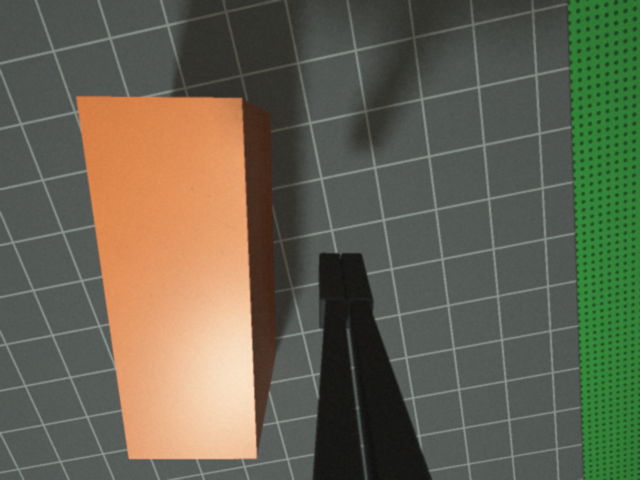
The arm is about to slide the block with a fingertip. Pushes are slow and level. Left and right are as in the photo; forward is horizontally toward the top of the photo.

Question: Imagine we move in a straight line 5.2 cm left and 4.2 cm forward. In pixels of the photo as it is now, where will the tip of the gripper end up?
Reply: [202, 159]

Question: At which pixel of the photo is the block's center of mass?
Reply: [207, 266]

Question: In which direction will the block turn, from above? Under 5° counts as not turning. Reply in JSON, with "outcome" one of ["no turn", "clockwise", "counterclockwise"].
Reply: {"outcome": "counterclockwise"}

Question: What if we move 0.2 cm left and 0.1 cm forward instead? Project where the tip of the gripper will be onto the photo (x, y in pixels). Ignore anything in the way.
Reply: [334, 262]

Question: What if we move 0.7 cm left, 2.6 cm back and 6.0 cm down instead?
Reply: [321, 275]
